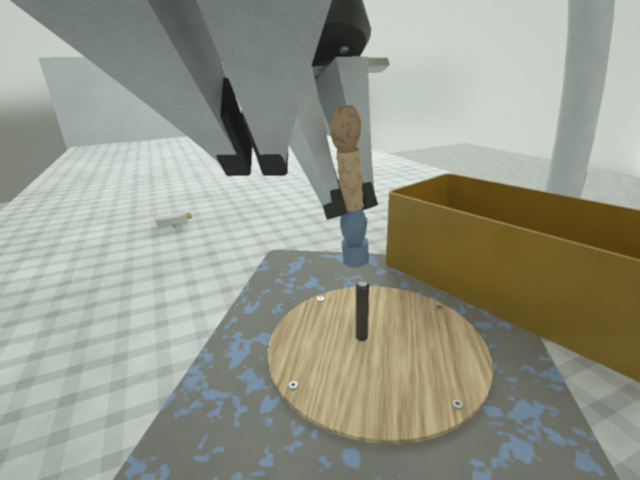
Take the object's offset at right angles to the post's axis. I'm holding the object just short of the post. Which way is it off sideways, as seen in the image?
Left.
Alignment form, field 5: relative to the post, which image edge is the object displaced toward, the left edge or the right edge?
Left edge
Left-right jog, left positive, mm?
-4.2 mm
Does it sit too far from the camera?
Yes.
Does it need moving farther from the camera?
No.
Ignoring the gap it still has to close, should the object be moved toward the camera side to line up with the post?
Yes
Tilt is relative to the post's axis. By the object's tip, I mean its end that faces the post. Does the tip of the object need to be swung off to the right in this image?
No.
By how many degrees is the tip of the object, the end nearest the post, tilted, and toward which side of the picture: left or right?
4° to the right
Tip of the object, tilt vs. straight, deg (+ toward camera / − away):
-3°
